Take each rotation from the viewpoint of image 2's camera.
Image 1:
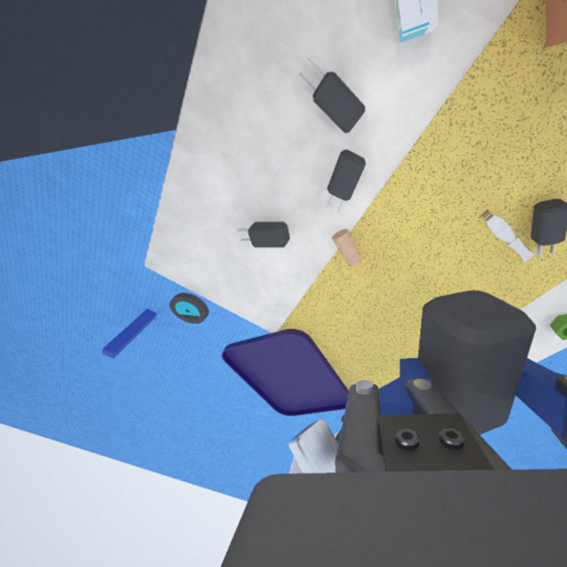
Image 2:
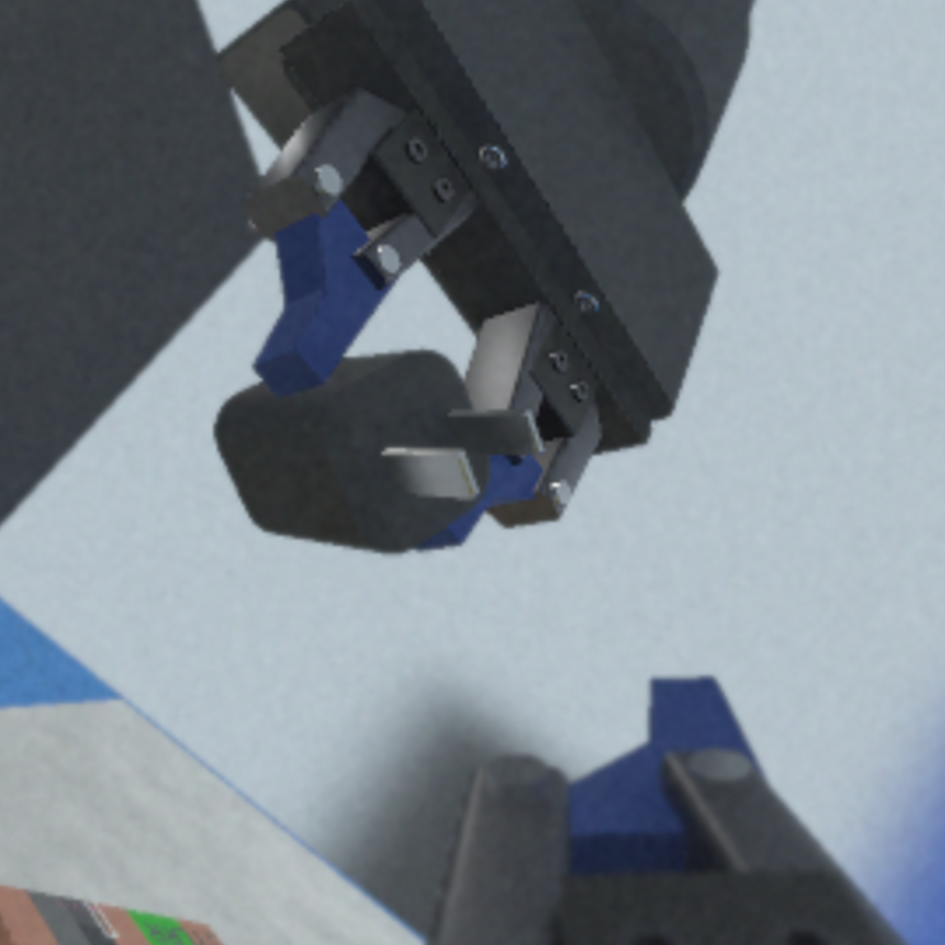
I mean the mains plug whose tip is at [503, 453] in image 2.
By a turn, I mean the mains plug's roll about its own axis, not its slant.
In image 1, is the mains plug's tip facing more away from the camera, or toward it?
away

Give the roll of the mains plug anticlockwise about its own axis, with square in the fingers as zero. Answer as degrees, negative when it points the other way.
-20

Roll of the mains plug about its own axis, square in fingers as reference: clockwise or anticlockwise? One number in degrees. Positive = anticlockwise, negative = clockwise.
-20

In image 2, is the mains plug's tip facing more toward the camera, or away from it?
toward
